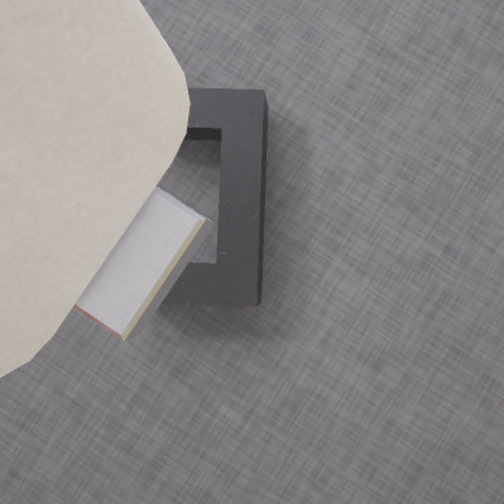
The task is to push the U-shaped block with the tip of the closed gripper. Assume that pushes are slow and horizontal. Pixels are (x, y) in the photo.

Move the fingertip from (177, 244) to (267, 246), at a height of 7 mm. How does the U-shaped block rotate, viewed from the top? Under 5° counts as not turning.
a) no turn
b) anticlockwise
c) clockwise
b
